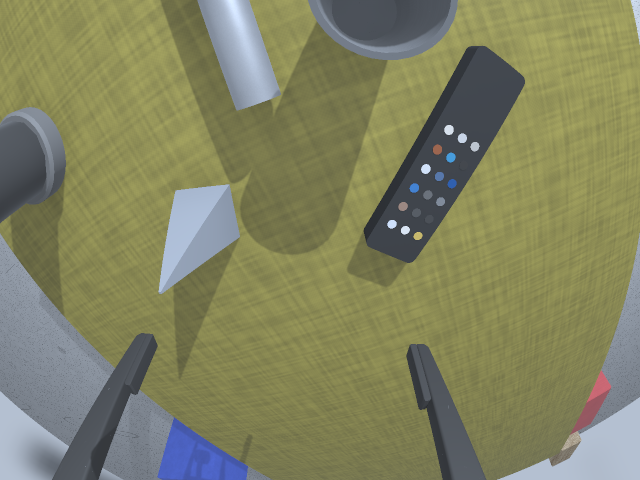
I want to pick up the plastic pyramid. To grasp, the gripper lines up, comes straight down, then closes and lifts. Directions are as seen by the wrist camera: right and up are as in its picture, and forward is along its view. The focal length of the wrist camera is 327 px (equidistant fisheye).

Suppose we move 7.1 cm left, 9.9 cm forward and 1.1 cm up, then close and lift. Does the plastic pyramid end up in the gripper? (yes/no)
yes

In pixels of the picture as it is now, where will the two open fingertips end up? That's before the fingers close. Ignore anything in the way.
[133, 269] and [245, 275]

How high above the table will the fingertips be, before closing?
7.4 cm

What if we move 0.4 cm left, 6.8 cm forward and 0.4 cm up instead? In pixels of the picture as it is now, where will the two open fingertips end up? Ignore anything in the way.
[211, 294] and [364, 298]

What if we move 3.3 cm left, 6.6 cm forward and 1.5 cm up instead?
[159, 271] and [305, 276]
